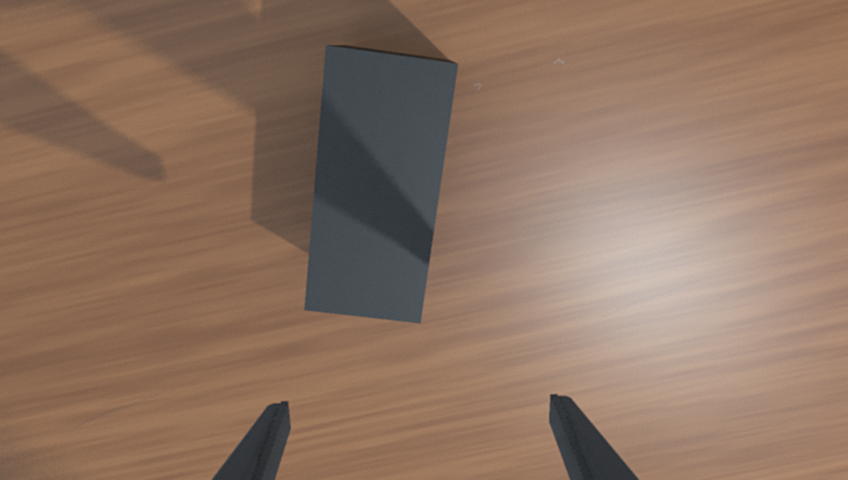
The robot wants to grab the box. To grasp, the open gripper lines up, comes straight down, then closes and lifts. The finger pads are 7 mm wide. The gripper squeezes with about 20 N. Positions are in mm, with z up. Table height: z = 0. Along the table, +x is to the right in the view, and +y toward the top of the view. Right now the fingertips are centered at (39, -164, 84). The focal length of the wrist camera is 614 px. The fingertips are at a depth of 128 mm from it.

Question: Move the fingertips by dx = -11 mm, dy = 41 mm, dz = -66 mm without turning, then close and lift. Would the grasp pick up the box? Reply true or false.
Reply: true
